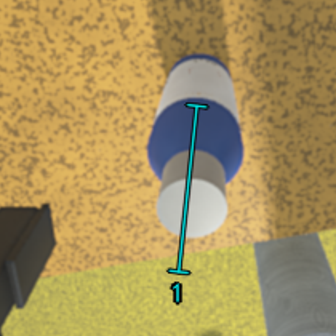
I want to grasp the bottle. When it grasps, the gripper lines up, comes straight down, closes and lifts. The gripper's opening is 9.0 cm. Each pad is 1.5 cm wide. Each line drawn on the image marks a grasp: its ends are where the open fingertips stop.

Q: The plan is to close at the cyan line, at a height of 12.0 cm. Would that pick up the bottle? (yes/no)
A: yes
